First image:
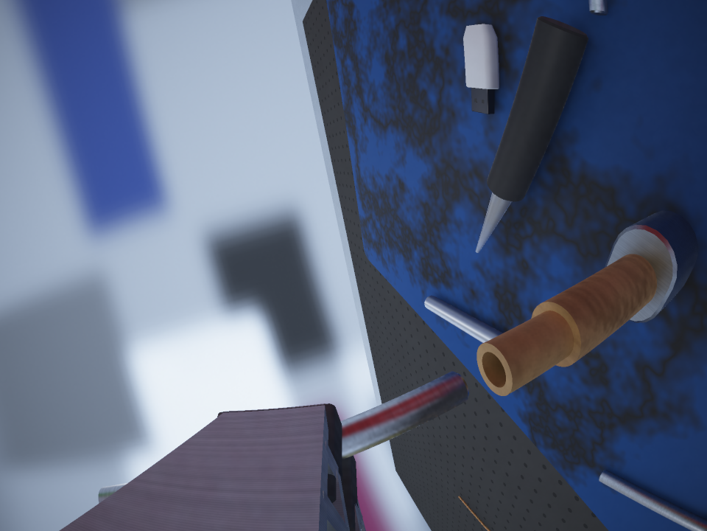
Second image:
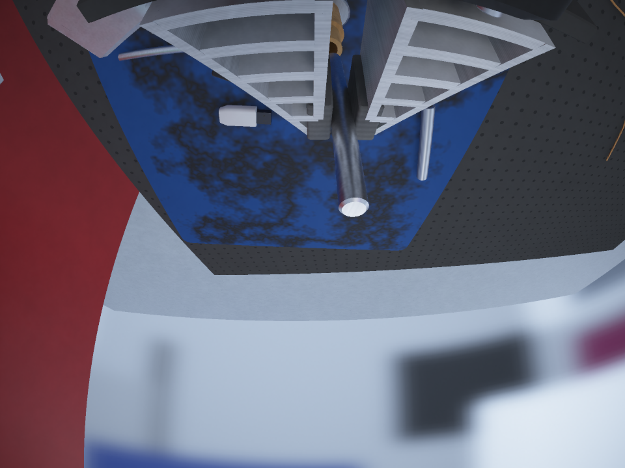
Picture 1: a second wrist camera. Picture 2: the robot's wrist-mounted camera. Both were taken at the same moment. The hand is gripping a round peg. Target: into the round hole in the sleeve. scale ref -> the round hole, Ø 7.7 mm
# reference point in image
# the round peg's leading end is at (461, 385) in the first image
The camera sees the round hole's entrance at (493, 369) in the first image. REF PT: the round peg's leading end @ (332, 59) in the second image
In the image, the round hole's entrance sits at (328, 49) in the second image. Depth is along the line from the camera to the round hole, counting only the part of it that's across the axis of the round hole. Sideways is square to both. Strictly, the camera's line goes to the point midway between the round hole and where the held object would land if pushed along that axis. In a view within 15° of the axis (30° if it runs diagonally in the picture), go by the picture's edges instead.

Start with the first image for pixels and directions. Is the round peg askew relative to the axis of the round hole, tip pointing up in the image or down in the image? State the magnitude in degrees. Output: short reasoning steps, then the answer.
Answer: Tip at (461, 385)
20 mm back along its center line: (365, 430)
If it were straight, that would be at (364, 427)
The difference has a component of 3.8 px down in the image
At about 5.48 px/mm, that's 3.8 / 5.48 = 0.7 mm
Its rear end leans asin(0.7 / 20) = 2° that way, so its tip points up in the image
Answer: up, 2°
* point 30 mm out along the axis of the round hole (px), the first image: (347, 434)
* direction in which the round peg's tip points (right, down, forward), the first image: [0.92, -0.31, 0.24]
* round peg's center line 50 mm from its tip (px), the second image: (344, 136)
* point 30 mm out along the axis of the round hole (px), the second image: (330, 84)
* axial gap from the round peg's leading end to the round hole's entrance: 6.7 mm
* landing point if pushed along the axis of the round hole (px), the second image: (331, 52)
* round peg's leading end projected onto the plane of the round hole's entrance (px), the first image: (488, 371)
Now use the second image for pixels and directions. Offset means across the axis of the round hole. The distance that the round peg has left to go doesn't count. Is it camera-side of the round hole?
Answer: No.
